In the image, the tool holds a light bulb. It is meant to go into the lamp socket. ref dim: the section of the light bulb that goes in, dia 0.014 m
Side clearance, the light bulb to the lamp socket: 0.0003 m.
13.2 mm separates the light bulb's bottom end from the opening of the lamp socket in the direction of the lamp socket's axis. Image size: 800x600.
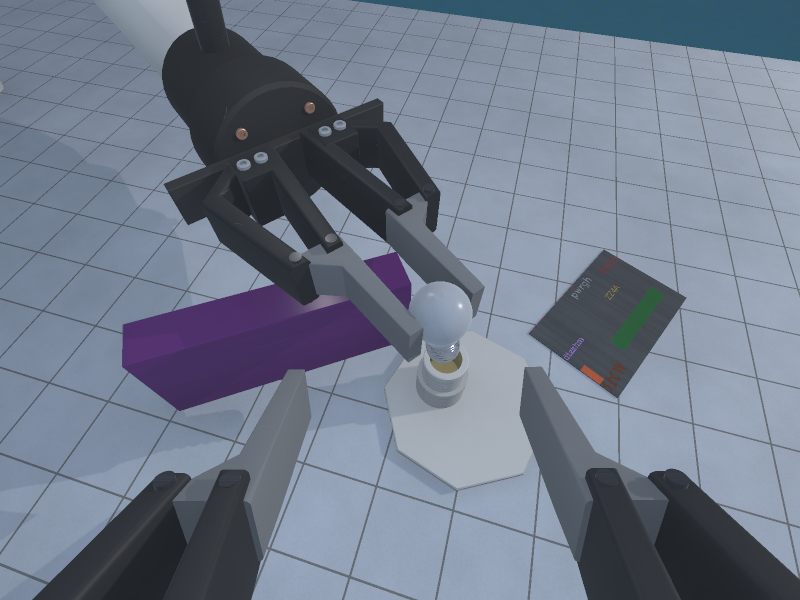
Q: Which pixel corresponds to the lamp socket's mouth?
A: x=446, y=358

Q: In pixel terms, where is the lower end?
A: x=442, y=348

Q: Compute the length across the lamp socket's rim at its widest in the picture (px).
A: 33 px

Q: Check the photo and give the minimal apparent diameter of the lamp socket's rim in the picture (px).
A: 29 px

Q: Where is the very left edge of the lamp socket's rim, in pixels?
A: x=430, y=354

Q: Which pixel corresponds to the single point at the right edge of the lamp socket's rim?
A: x=462, y=362

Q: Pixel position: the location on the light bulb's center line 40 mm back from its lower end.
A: x=438, y=296

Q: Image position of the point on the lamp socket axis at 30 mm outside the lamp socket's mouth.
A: x=454, y=323

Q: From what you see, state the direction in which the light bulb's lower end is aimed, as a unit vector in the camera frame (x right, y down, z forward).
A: [0.12, 0.53, 0.84]

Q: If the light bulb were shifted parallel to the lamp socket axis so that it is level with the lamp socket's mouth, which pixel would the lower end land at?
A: x=439, y=362

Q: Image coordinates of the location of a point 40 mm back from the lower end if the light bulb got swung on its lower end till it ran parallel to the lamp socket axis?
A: x=454, y=293

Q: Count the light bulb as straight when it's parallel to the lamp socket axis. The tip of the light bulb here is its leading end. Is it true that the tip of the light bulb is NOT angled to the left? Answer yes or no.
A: yes

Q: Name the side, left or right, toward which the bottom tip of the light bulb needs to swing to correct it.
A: left

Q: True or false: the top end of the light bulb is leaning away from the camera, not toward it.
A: False

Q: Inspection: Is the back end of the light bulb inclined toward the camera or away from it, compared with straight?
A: The back end is inclined 3° toward the camera.

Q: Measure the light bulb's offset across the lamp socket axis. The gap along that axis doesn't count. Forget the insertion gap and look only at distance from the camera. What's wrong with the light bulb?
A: Too close to the camera.
